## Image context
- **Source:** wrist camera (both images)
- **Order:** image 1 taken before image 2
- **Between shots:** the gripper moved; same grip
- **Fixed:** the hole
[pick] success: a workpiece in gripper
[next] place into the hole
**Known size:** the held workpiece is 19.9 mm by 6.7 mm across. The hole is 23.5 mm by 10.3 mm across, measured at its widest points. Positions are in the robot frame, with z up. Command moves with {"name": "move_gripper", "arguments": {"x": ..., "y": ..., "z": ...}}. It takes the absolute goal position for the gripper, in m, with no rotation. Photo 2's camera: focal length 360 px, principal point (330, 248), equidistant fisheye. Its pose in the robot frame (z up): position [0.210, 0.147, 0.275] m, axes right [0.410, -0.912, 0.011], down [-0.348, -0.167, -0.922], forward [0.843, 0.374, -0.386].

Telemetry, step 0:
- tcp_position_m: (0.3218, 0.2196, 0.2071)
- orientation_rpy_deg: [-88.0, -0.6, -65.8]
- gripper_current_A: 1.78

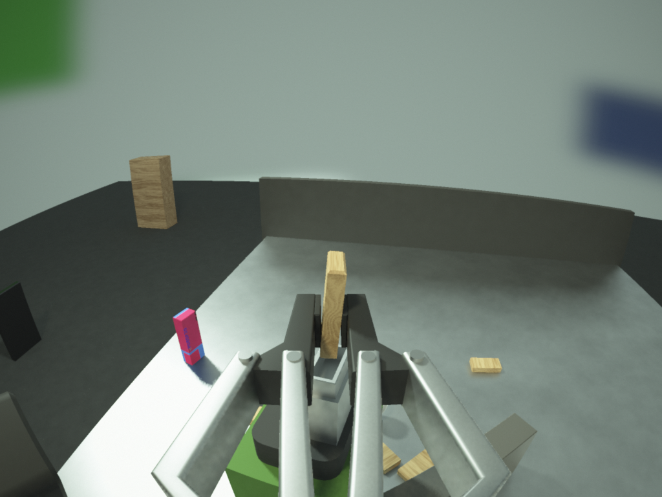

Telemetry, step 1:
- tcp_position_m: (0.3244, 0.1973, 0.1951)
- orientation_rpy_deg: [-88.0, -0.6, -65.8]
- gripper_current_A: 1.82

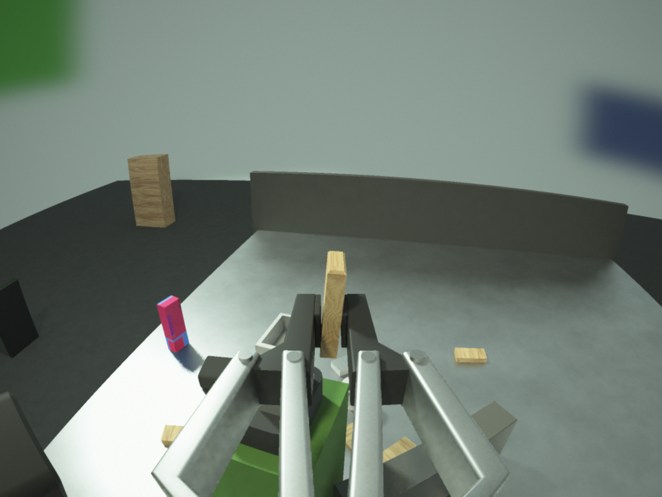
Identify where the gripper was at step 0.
(0.3218, 0.2196, 0.2071)
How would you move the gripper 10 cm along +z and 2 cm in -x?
{"name": "move_gripper", "arguments": {"x": 0.3044, "y": 0.1973, "z": 0.2951}}
